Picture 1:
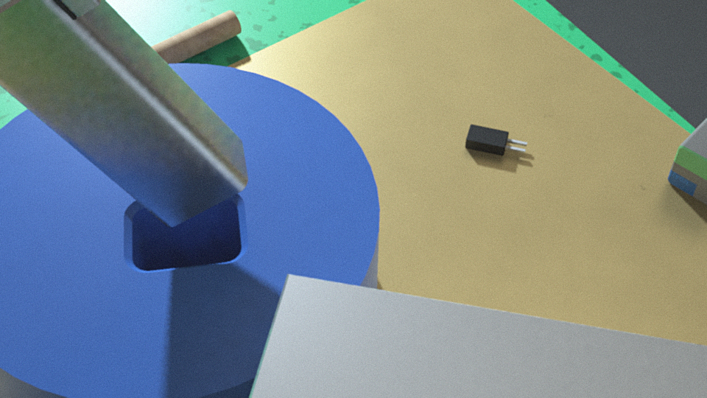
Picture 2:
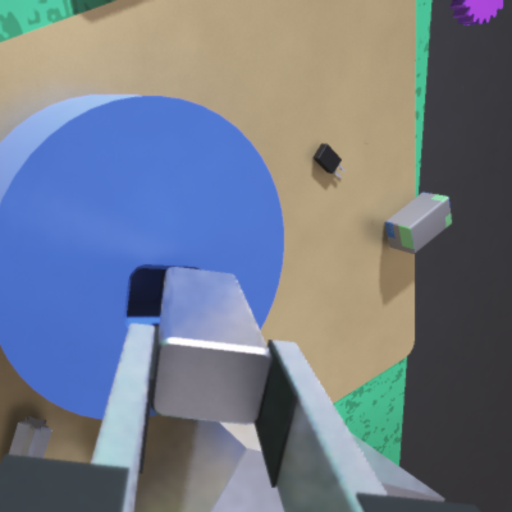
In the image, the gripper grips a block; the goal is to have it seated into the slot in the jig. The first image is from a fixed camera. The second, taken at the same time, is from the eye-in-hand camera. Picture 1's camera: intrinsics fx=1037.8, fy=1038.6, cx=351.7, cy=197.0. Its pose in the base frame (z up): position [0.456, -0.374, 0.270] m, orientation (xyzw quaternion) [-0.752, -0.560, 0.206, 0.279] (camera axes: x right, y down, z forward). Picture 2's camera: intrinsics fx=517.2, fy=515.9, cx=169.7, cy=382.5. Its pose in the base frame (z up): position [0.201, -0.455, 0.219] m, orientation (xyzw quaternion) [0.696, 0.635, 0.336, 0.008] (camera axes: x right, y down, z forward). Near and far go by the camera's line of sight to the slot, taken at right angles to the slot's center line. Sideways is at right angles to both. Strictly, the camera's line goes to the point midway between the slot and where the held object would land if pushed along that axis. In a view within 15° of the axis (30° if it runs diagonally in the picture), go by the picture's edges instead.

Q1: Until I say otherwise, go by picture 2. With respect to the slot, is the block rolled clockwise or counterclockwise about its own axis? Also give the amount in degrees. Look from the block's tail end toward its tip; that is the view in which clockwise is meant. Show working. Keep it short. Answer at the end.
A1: Across its tip, its midline runs from (165, 292) to (231, 300)
Matched to the slot, that would run from (165, 290) to (231, 301)
So it's rolled about 2° counterclockwise
Answer: counterclockwise, 2°
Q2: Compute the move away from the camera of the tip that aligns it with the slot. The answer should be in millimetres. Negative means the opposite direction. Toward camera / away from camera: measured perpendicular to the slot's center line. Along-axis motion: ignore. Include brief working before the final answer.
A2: Picture 2: tip at (198, 296), slot at (165, 299)
Picture 1: tip at (205, 183), slot at (185, 229)
Let g be the gap along the axis, d the offset away from picture 2's camera, and s the offset downward in picture 2
s ≈ -8.0 mm
In picture 2 it looks 9.6 mm out along the axis: 0.54 g + 0.84 d + 0.03 s = 9.6
In picture 1 it looks 11.3 mm out along the axis: 0.64 g - 0.42 d - 0.65 s = 11.3
Solving: g = 12.1 mm, d = 3.9 mm
Answer: -3.9
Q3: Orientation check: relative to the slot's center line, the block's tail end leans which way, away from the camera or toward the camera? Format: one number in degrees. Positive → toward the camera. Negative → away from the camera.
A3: +26
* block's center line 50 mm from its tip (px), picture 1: (85, 72)
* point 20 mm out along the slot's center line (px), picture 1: (176, 181)
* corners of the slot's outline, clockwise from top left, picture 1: (130, 203), (236, 192), (242, 256), (131, 268)
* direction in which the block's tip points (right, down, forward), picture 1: [0.47, 0.52, 0.71]
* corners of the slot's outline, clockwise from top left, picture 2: (134, 269), (202, 272), (192, 326), (126, 327)
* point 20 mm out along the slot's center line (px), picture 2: (190, 316)
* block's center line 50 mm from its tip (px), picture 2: (204, 340)
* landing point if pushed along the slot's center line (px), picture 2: (183, 286)
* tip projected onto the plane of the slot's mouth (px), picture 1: (209, 211)
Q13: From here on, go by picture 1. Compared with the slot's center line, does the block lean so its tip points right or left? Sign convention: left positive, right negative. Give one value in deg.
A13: -28
